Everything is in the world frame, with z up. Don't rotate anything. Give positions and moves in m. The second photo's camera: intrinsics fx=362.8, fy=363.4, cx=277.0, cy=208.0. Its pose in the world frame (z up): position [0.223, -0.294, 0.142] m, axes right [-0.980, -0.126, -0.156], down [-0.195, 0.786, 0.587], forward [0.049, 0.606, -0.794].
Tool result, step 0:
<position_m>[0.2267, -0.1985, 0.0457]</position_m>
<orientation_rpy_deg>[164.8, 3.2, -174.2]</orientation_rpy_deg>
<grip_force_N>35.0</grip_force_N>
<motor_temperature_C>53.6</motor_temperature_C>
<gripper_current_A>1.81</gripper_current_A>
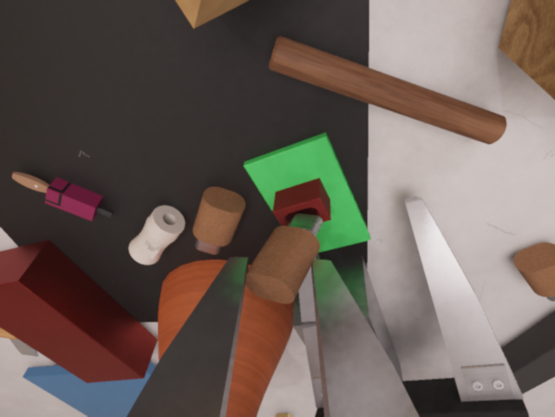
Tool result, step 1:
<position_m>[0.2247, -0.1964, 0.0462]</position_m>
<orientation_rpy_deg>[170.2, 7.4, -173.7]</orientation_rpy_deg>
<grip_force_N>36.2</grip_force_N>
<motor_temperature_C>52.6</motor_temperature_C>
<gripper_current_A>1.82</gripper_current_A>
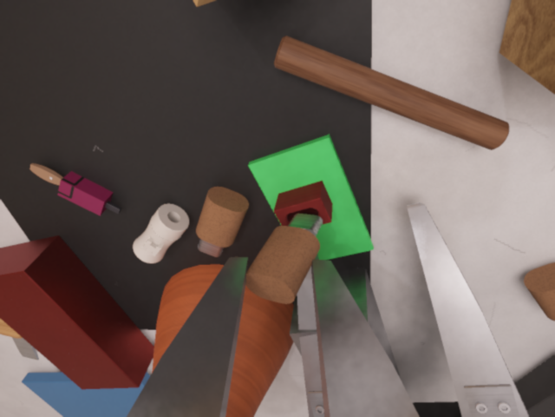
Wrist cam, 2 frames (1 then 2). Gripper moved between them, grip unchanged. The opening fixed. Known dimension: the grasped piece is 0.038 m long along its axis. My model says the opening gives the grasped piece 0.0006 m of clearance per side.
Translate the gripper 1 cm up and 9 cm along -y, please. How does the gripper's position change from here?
[0.0000, -0.0900, 0.0100]
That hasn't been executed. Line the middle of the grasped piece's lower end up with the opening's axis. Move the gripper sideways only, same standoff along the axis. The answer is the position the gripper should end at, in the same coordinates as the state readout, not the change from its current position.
[0.2273, -0.1938, 0.0462]
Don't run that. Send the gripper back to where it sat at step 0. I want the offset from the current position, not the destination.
[0.0020, -0.0021, -0.0005]
